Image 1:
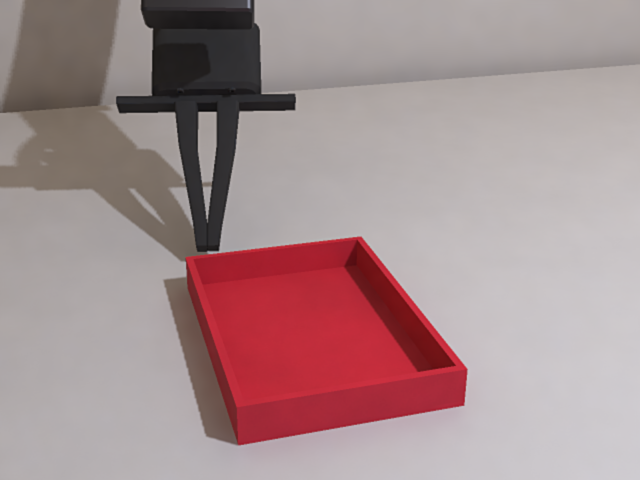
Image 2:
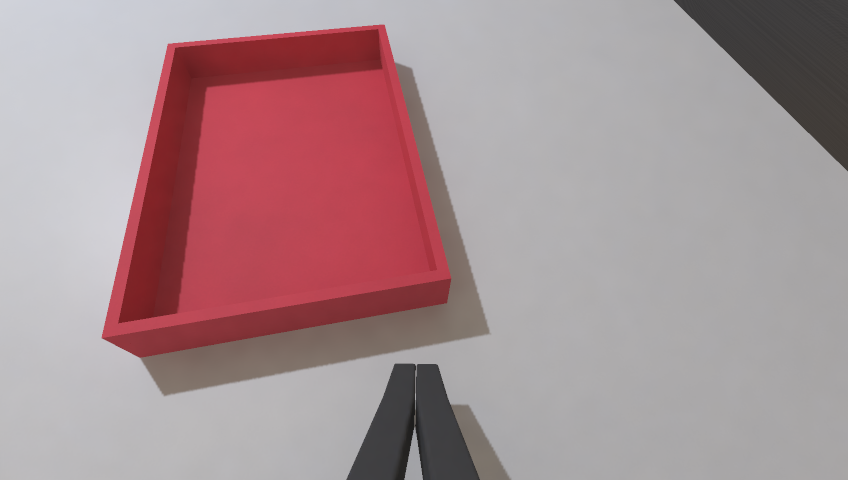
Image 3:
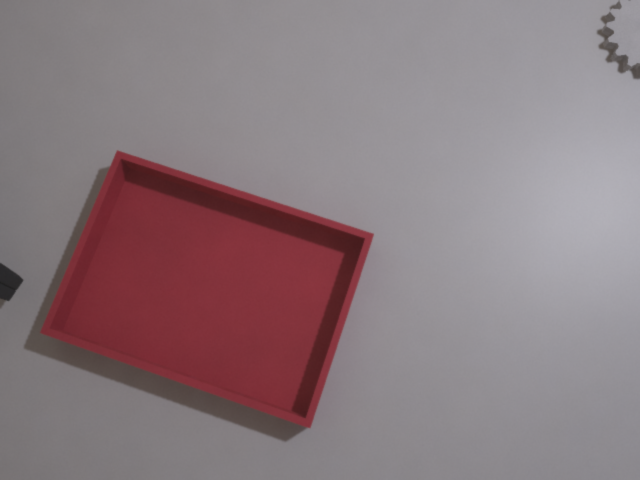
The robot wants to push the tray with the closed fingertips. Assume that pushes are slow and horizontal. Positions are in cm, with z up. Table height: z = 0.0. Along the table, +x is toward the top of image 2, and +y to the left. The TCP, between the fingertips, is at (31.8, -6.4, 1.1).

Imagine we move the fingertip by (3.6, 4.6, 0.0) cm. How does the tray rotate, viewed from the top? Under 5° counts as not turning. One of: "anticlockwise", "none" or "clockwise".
clockwise

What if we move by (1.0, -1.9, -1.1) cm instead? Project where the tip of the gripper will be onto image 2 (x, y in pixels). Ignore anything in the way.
(470, 356)

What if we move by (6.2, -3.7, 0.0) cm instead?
(510, 220)
